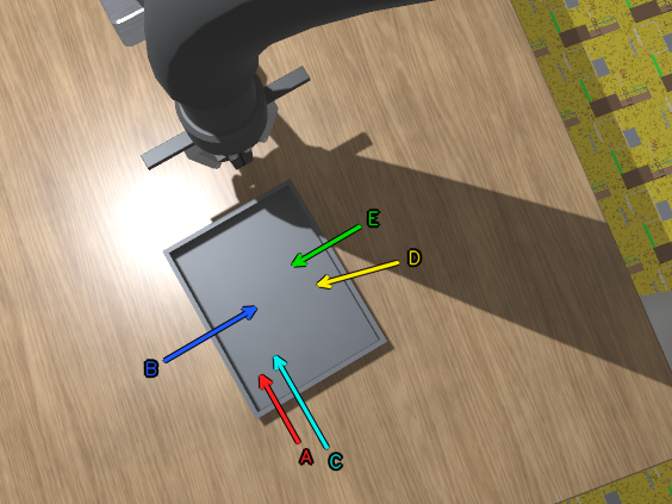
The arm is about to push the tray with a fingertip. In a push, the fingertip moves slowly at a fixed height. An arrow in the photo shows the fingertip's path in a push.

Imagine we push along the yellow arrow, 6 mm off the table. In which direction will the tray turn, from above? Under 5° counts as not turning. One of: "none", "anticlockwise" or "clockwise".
none
